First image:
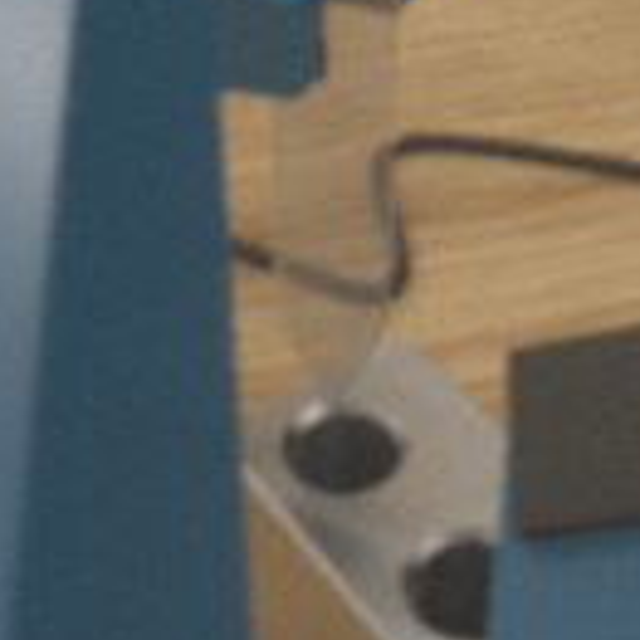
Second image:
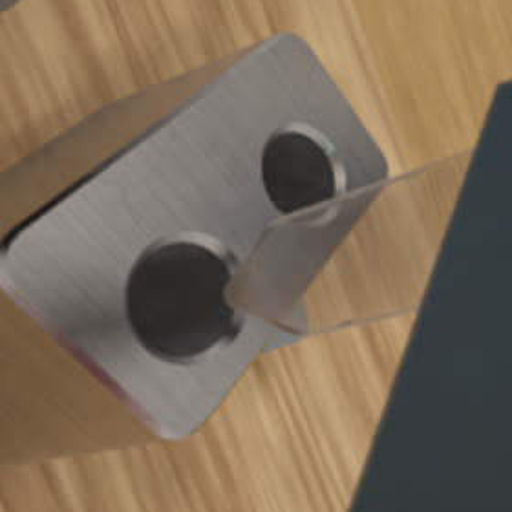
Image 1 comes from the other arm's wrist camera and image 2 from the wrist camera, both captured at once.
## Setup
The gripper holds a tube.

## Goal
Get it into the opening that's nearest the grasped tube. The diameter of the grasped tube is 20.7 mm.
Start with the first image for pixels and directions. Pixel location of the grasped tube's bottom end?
x=334, y=392
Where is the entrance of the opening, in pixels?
x=345, y=446
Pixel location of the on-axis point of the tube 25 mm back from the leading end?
x=334, y=281
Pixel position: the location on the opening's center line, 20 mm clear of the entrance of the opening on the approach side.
x=342, y=368
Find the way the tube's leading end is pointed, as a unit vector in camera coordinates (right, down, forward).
[-0.02, 0.89, 0.45]
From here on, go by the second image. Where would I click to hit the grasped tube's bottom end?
x=237, y=294
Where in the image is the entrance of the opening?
x=191, y=296
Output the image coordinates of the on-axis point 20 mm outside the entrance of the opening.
x=270, y=276
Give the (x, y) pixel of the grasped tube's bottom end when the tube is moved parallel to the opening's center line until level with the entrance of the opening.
x=187, y=306
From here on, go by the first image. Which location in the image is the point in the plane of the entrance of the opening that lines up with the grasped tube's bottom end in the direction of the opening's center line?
x=336, y=441
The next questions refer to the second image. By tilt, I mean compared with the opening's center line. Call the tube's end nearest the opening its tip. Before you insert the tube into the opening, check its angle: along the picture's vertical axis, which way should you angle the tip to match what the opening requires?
Up
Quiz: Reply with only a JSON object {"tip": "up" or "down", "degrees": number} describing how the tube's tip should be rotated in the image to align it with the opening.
{"tip": "up", "degrees": 2}
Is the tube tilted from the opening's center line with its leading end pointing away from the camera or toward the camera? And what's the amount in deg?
5° away
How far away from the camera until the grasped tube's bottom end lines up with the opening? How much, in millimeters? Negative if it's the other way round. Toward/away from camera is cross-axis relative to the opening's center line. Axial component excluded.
1.2
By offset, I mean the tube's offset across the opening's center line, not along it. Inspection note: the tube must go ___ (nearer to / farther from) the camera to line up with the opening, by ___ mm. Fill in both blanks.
Farther from, 1.2 mm
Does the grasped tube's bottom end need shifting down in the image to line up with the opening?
no
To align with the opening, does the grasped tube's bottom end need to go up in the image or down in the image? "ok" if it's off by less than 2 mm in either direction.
ok
